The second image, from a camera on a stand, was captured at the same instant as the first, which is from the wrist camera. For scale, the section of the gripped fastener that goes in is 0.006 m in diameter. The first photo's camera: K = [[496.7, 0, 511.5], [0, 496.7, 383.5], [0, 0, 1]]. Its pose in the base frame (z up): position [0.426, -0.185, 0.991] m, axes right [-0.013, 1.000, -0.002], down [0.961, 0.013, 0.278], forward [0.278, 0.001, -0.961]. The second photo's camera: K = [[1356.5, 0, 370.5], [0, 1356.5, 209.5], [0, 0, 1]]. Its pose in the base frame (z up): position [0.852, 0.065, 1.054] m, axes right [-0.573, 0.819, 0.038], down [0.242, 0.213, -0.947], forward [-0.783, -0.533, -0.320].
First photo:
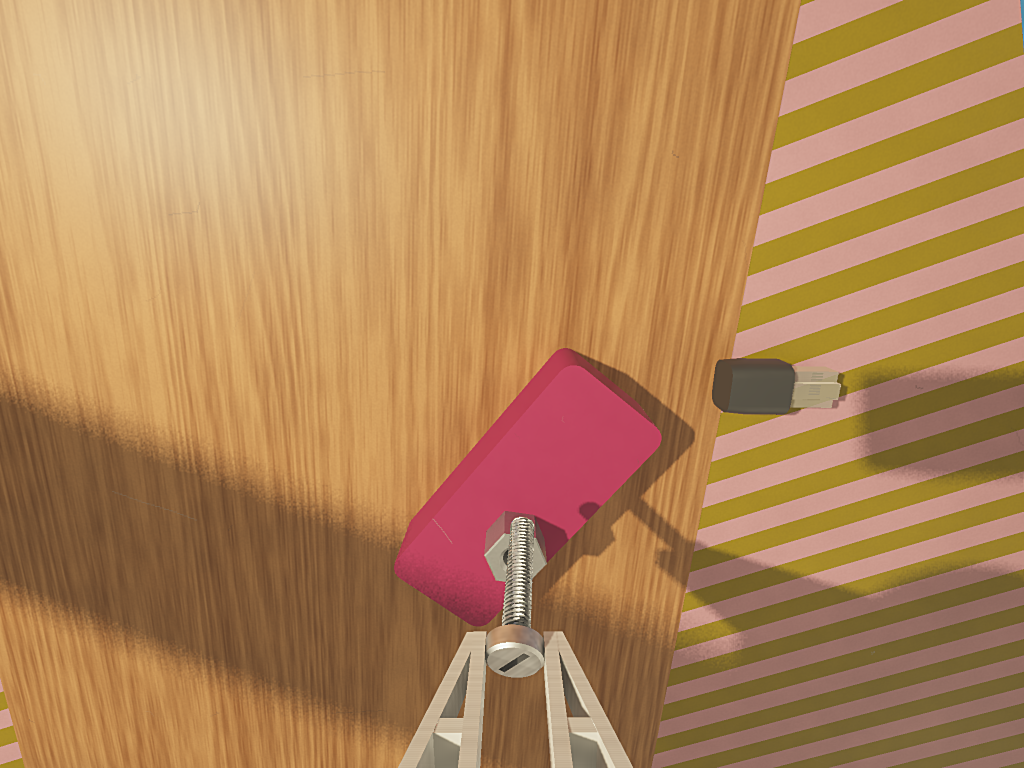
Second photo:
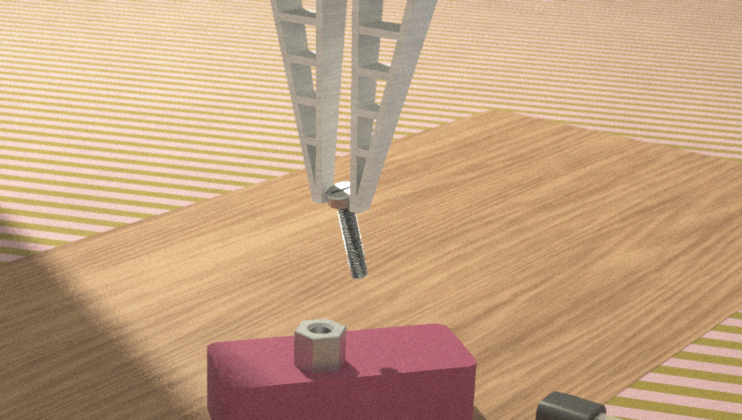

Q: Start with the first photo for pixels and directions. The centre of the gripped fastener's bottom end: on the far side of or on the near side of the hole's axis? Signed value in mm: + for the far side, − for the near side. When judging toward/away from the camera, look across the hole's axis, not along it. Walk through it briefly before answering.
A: The first photo: leading end at (522, 524), hole at (515, 560)
The second photo: leading end at (359, 275), hole at (320, 328)
Let g be the gap along the axis, d the offset away from the first photo's camera, and s the offset to the right in the first photo
s ≈ 2.0 mm
In the first photo it looks -8.3 mm out along the axis: 0.58 g + 0.81 d - 0.01 s = -8.3
In the second photo it looks 18.6 mm out along the axis: 0.92 g - 0.33 d - 0.23 s = 18.6
Solving: g = 13.6 mm, d = -19.9 mm
Final answer: -19.9
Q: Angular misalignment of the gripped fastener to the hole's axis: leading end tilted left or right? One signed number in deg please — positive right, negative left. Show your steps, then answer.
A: Leading end at (522, 524)
30 mm back along its center line: (515, 642)
If it were straight, that would be at (525, 612)
The difference has a component of 10.7 px left
At about 5.21 px/mm, that's 10.7 / 5.21 = 2.1 mm
Its tail end leans asin(2.1 / 30) = 4° that way, so its leading end points right
Final answer: 4
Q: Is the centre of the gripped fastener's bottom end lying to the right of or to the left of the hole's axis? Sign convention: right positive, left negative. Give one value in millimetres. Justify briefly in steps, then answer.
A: Leading end at (522, 524), hole at (515, 560)
Gap along the axis ≈ 13.6 mm
Pushed straight in, it lands at (521, 497)
Its miss has a component of 7.1 px right
Scale that way ≈ 3.59 px/mm
Offset = 7.1 / 3.59 = 2.0 mm
Final answer: 2.0
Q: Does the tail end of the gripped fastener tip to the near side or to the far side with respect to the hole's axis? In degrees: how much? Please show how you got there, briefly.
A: Leading end at (522, 524)
30 mm back along its center line: (515, 642)
If it were straight, that would be at (525, 612)
The difference has a component of 34.6 px to the far side
At about 4.29 px/mm, that's 34.6 / 4.29 = 8.1 mm
Its tail end leans asin(8.1 / 30) = 16° that way, so its leading end points to the near side
Final answer: far side, 16 deg
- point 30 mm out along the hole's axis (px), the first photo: (516, 642)
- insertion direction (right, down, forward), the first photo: [0.00, -0.28, 0.96]
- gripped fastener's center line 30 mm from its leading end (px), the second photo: (344, 200)
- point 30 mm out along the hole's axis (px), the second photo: (323, 244)
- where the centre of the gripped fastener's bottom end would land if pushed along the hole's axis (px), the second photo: (358, 311)
